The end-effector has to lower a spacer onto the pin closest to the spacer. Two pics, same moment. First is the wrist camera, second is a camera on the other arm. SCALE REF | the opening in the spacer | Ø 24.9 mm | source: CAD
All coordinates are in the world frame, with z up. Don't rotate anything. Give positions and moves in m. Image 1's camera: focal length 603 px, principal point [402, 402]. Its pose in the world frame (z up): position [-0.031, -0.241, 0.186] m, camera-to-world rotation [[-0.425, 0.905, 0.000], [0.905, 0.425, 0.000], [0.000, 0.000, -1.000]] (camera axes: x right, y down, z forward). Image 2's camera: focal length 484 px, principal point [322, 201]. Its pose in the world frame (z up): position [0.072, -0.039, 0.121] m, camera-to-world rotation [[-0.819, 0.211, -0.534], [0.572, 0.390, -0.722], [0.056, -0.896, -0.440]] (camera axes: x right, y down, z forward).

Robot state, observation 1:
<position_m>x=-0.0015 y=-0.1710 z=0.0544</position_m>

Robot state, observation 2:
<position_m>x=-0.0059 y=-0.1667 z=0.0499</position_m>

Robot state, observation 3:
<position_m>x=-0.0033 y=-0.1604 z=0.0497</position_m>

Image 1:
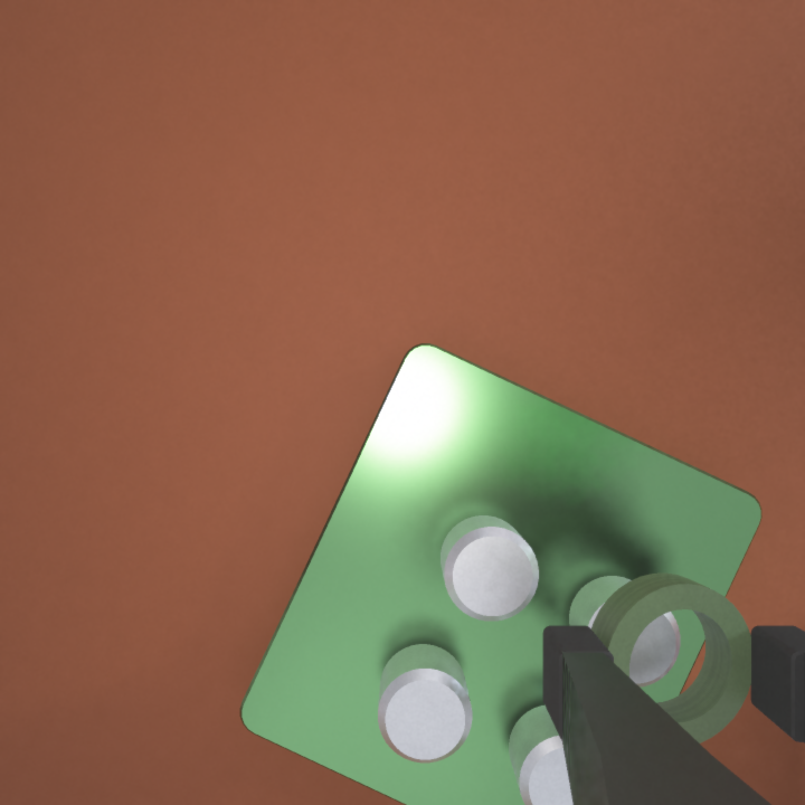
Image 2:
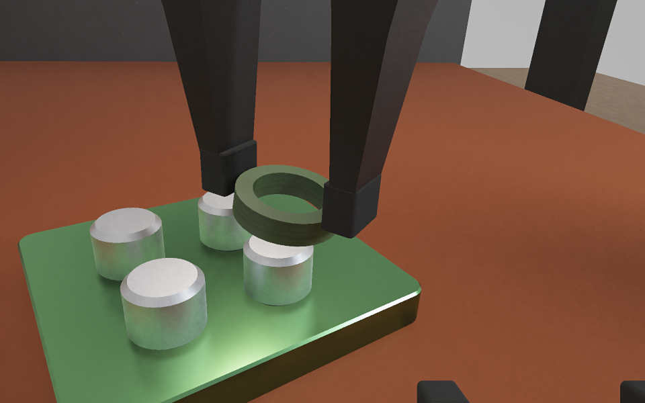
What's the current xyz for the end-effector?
x=-0.0033 y=-0.1604 z=0.0497
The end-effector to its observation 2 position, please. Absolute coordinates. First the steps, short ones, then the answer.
Now at x=-0.0033 y=-0.1604 z=0.0497
Move by x=-0.0026 y=-0.0063 z=0.0002
x: -0.0033 - 0.0026 = -0.0059
y: -0.1604 - 0.0063 = -0.1667
z: 0.0497 + 0.0002 = 0.0499
=> x=-0.0059 y=-0.1667 z=0.0499
